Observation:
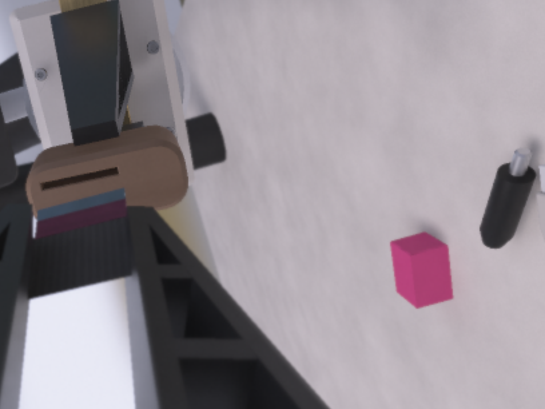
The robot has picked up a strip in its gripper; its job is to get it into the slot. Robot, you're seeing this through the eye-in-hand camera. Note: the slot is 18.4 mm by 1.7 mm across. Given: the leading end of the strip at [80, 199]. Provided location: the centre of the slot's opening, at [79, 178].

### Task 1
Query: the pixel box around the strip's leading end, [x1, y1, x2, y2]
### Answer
[39, 188, 123, 211]
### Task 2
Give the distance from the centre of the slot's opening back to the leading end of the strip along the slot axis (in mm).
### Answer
26
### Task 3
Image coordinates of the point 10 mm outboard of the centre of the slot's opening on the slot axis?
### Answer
[77, 193]
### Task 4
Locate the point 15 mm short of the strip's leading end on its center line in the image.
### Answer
[80, 244]
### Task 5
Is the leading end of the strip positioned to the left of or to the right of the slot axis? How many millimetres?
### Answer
1 mm right
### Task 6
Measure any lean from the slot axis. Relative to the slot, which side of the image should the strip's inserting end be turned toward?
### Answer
Right
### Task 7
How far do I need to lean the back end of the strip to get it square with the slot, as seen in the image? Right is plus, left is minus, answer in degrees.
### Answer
-4°
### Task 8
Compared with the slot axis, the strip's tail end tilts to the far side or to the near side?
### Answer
far side
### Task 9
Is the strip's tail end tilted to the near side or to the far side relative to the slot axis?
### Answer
far side
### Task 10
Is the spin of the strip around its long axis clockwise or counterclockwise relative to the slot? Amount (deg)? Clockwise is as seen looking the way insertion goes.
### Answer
3° counterclockwise
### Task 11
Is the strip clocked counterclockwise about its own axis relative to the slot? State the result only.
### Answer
yes
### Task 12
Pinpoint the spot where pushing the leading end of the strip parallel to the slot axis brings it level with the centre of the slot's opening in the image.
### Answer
[85, 161]
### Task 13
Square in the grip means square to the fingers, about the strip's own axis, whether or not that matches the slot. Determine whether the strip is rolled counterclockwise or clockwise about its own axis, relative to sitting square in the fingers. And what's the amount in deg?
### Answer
18° counterclockwise
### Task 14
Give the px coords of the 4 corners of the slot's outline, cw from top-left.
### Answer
[40, 183], [117, 167], [118, 174], [42, 190]
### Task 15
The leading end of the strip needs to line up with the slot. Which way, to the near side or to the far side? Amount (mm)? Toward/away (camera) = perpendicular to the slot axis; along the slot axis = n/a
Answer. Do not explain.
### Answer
4 mm to the far side
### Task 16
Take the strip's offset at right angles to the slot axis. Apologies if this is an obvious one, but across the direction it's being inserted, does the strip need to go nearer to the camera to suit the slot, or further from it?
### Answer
further
